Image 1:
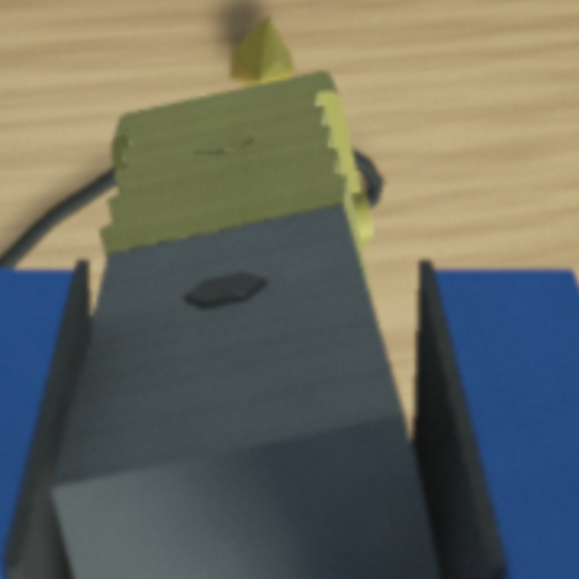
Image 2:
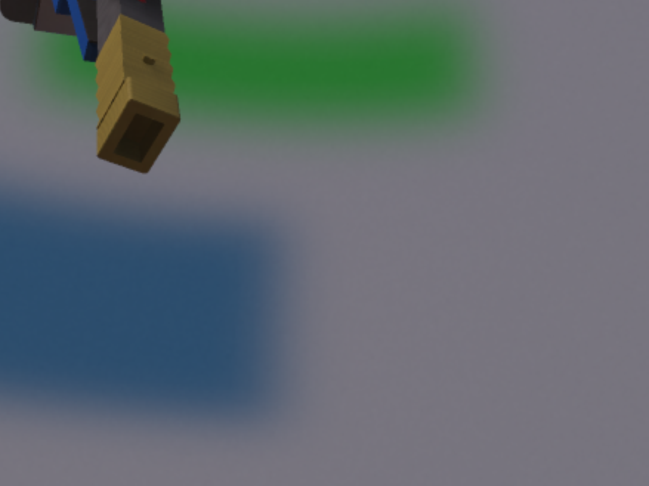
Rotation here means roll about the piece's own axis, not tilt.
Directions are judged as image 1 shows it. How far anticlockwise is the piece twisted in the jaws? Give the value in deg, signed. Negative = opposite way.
12
